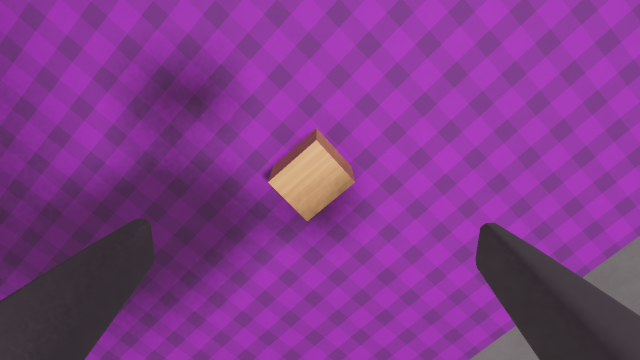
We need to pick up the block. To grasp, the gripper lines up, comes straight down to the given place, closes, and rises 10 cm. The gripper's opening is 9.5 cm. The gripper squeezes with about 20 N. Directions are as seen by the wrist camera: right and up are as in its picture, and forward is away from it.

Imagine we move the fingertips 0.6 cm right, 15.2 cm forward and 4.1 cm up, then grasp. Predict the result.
It slips out as the fingers close.

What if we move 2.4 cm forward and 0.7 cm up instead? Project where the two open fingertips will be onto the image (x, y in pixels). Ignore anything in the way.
(180, 210) and (452, 213)

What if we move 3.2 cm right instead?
(261, 240) and (585, 243)

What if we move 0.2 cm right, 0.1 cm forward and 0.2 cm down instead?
(160, 245) and (482, 248)

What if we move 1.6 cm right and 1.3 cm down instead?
(208, 283) and (532, 286)
